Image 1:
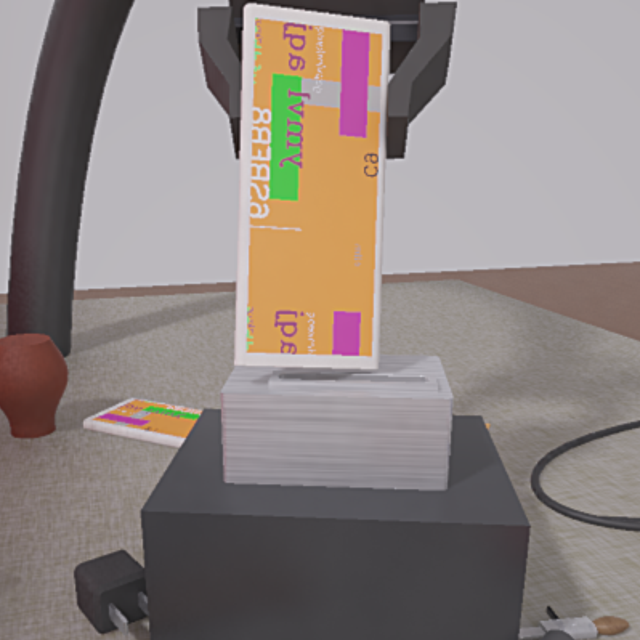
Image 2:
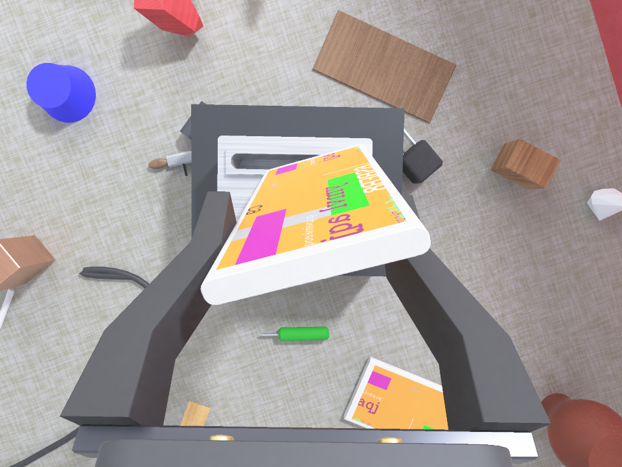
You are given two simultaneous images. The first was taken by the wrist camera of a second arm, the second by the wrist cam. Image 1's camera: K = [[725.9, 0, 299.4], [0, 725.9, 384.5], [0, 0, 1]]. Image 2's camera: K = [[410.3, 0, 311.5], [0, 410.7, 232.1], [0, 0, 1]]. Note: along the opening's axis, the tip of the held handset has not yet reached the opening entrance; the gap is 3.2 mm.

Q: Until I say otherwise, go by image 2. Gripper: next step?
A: Swing the held handset's back end 16 degrees up in the image, pivoting on its bottom. Turn it 17 degrees clockwise, as seen from its back end. Move the held handset 17.3 mm left and 1.1 mm up in the image. Then guide it straight in.
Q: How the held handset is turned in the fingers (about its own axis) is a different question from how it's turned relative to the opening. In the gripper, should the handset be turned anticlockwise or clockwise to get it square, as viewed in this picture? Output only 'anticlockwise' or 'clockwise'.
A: clockwise
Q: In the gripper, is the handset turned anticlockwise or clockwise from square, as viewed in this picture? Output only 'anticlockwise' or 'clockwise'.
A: anticlockwise
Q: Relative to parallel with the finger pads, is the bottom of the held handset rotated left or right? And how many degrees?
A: 1 degree right
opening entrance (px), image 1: (352, 377)
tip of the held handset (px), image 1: (307, 367)
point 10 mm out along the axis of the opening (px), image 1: (353, 352)
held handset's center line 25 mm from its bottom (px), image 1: (309, 302)
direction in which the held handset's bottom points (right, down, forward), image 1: [-0.03, 1.00, 0.03]
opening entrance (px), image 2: (283, 162)
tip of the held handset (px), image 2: (315, 163)
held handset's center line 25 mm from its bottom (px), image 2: (314, 173)
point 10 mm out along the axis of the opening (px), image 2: (282, 160)
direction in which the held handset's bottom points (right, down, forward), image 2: [0.01, -0.34, 0.94]
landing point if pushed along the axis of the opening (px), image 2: (315, 164)
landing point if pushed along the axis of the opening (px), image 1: (307, 375)
